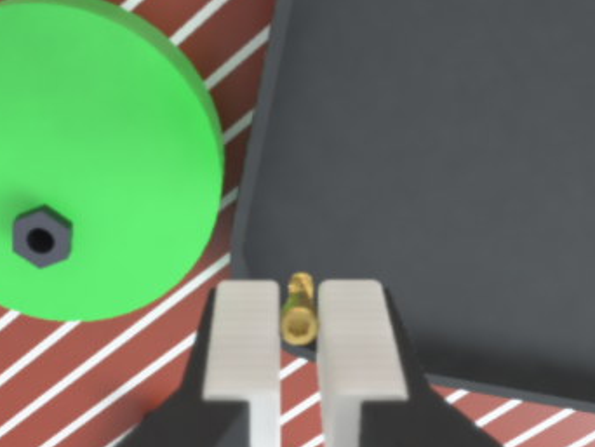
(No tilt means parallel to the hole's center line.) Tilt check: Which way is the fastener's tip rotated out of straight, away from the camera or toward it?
The tip is rotated 5° away from the camera.

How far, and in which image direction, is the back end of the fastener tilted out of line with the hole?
4° to the left

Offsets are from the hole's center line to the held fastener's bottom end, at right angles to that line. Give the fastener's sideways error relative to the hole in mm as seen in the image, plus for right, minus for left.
+46.4 mm

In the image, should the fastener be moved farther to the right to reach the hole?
No
